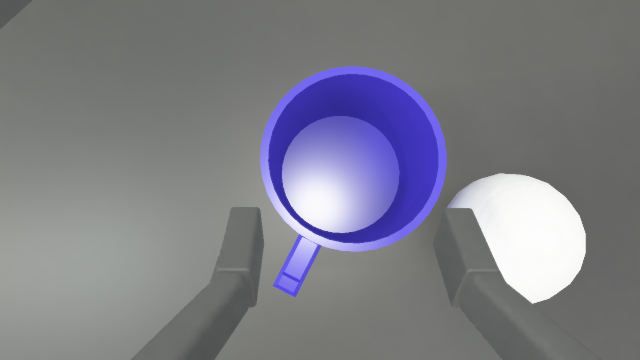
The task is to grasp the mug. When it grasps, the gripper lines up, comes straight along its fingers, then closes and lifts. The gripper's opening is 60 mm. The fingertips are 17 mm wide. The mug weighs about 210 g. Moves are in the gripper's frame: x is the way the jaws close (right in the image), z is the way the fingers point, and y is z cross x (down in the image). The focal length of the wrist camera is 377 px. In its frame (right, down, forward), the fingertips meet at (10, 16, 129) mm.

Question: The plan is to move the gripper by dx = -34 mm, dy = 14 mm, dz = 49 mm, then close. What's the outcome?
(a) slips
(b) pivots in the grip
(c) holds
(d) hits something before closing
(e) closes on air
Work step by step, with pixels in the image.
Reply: Open fingertips: (202, 167) and (332, 168)
Their height above the table: 72 mm
Way in: clear.
The fingers overlap it by 20 mm from their tips.
Width at the pads: 12 mm
Once gripped, the pads press on it about 10° from head-on.
Weight: about 210 g
Center of mass: (340, 177)
The pads can hold that.
Answer: c

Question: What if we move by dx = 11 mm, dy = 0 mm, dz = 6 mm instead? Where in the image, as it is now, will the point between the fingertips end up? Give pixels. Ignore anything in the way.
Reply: (379, 215)

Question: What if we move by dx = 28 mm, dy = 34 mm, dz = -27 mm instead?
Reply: (427, 351)
